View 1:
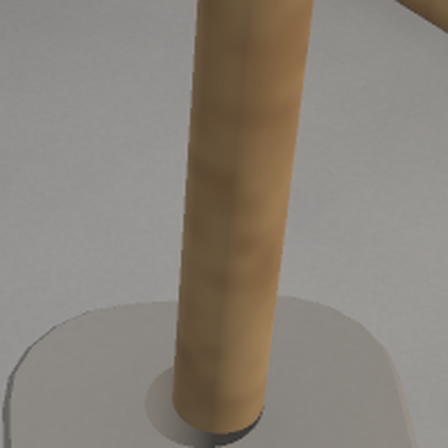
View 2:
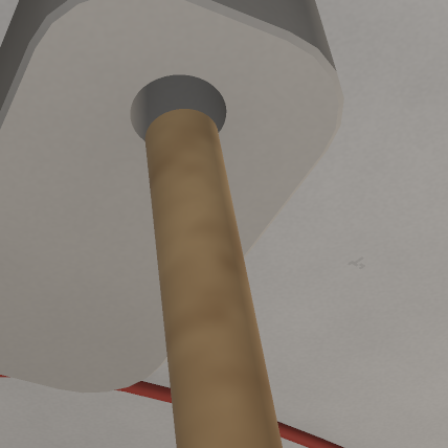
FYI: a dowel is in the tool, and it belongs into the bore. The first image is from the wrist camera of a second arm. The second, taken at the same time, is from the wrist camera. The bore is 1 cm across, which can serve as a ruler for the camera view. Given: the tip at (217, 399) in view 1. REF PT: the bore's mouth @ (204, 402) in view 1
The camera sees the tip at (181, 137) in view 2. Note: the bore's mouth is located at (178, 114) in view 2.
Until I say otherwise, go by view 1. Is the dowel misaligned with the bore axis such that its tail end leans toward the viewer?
No

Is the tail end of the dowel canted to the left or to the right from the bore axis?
Right

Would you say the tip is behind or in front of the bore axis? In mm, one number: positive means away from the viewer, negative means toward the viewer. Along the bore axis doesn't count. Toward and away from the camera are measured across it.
-1

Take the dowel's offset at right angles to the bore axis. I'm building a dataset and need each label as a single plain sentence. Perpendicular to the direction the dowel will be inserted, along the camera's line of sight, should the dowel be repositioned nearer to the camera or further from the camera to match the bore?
It should be repositioned further from the camera.

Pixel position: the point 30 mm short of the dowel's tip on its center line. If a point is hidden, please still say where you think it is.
(245, 108)

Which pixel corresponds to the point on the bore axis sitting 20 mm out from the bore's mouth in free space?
(205, 228)

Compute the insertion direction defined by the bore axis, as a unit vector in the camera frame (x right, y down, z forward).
[-0.02, 0.69, 0.72]

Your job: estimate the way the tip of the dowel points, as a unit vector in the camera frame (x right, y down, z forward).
[-0.07, 0.71, 0.70]

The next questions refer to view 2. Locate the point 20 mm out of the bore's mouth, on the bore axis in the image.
(186, 256)

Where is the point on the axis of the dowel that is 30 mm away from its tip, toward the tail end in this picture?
(219, 384)

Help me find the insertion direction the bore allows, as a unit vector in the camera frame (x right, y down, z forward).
[0.00, -0.66, 0.75]

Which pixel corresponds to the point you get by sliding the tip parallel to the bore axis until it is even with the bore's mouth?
(181, 126)

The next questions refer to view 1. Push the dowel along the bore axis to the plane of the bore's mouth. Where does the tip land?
(217, 413)

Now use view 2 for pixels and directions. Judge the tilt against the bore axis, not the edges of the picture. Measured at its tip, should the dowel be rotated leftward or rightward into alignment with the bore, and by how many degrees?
Rightward, 3°

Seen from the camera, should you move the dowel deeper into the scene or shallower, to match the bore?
Shallower

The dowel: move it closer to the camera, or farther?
Closer

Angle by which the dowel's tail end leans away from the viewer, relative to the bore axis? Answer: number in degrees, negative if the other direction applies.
+1
